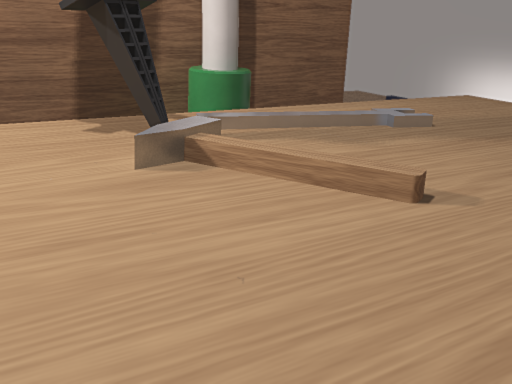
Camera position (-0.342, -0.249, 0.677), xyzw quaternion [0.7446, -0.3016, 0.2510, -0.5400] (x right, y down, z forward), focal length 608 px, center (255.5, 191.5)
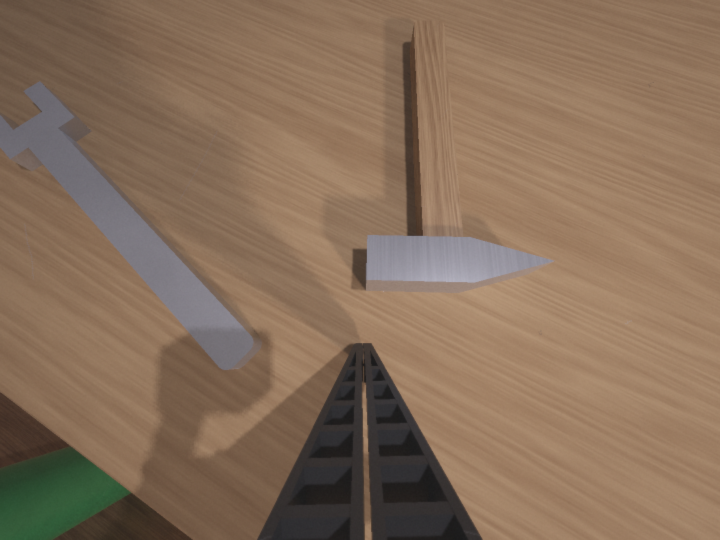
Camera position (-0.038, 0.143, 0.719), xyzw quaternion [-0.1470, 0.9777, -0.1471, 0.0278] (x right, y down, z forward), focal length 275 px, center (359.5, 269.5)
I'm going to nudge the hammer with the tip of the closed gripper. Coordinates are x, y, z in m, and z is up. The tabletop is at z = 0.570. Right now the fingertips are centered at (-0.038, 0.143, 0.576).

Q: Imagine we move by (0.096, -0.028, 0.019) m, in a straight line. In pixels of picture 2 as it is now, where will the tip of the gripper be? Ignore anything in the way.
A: (193, 236)

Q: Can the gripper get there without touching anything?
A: Yes.

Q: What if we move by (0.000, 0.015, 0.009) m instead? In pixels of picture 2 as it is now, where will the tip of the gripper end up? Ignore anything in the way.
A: (353, 385)

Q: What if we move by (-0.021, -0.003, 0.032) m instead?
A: (418, 363)

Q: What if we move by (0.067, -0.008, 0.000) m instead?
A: (245, 299)

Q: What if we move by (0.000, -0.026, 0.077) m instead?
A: (392, 250)

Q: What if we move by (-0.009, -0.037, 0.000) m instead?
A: (399, 289)
